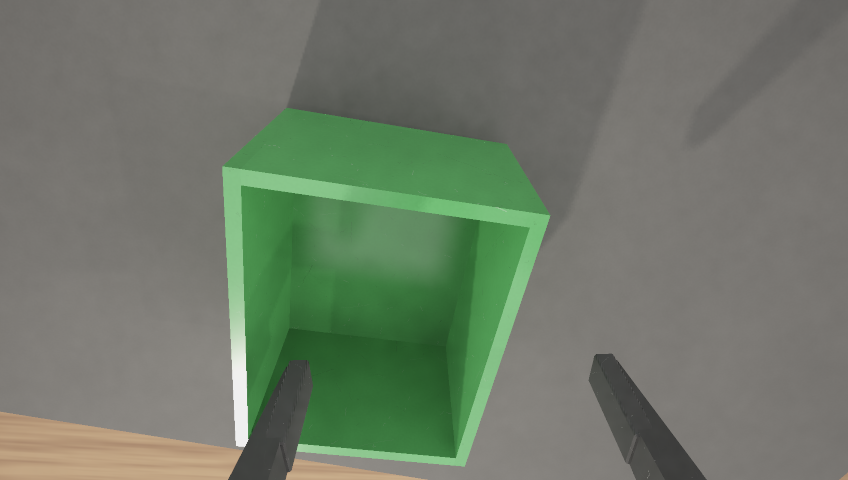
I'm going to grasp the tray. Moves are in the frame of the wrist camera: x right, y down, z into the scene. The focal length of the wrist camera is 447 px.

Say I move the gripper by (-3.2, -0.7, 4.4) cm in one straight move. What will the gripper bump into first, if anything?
The tray

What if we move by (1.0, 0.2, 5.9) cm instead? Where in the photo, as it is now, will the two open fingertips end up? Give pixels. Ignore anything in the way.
(366, 337) and (564, 333)
